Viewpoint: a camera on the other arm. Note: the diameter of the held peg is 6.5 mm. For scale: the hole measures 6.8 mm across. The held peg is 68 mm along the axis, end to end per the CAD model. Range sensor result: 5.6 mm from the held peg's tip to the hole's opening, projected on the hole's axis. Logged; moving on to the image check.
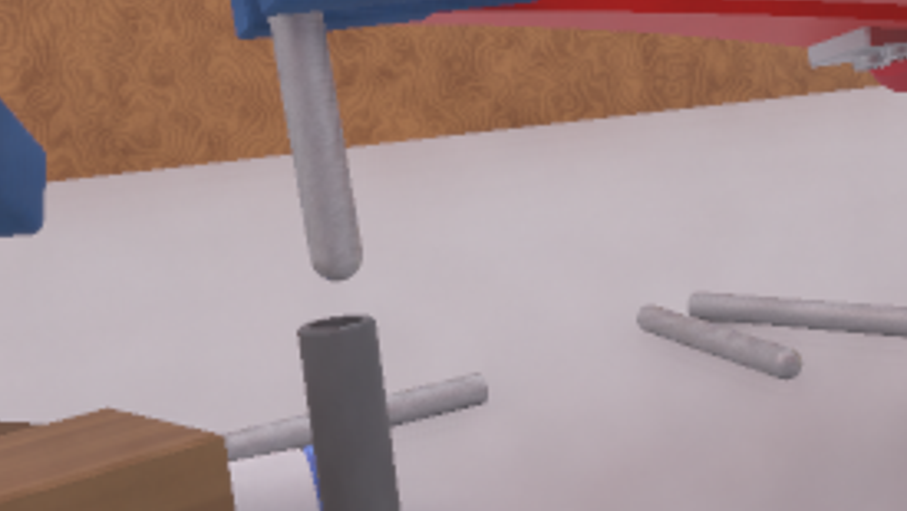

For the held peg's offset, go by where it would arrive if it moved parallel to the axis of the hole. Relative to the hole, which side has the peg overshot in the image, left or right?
Right
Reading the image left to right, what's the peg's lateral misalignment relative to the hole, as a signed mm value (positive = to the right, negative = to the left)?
+1.2 mm
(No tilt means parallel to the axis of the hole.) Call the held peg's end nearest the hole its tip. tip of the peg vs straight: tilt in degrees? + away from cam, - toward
-10°
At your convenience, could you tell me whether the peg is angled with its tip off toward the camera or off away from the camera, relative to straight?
Toward
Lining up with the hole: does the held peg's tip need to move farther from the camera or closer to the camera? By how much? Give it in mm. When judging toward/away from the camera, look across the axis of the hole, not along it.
Unclear from this view: somewhere between 3.0 mm closer and 7.0 mm farther. I'd look again from closer, or from another side.
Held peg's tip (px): x=340, y=280
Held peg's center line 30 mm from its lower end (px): x=299, y=37
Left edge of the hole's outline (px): x=308, y=326
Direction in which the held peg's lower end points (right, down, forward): [0.17, 0.99, -0.01]
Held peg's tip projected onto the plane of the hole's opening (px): x=346, y=326
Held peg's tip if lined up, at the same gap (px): x=330, y=278
